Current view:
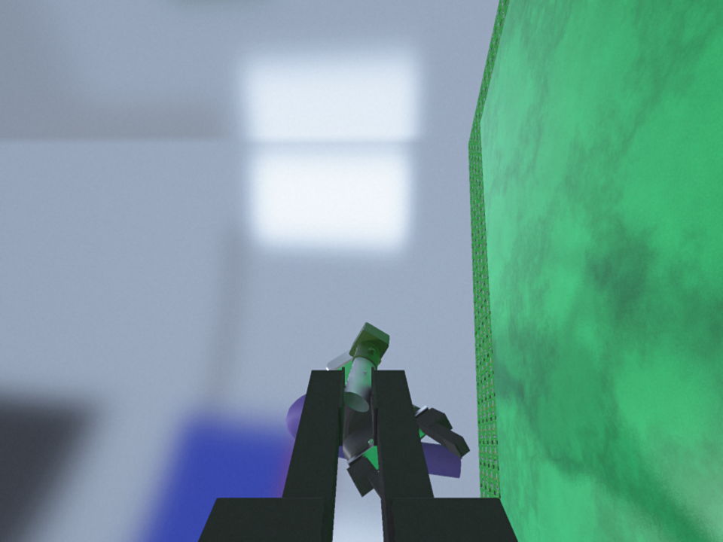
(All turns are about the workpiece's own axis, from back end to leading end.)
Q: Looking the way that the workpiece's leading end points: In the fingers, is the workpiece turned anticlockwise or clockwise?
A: clockwise
